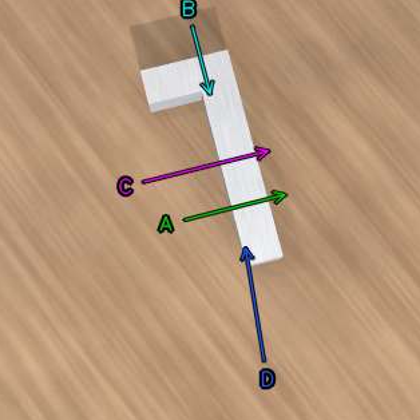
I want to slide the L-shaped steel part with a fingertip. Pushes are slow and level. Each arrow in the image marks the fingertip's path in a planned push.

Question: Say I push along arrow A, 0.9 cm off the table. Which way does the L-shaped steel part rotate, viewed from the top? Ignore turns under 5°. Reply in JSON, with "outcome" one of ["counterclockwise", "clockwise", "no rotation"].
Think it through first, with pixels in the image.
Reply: The push goes from [184, 219] to [284, 194].
In the image, it goes mostly right.
The center of mass is at [223, 143].
The push's line passes below the center of mass.
Pushing right, below the center of mass, turns it counterclockwise.
Answer: {"outcome": "counterclockwise"}
